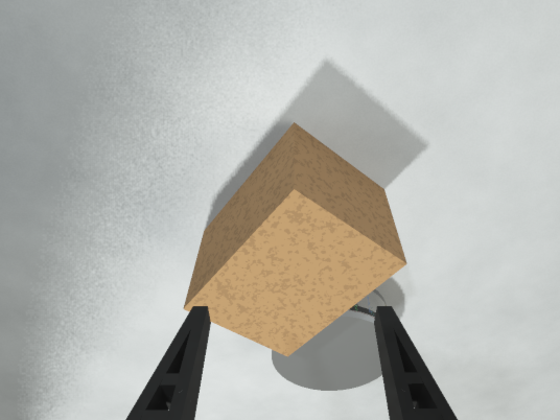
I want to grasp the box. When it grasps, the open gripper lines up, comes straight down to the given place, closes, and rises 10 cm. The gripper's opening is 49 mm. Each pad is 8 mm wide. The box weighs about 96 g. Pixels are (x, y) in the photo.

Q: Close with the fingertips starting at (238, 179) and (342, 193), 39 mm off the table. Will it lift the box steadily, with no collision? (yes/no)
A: no
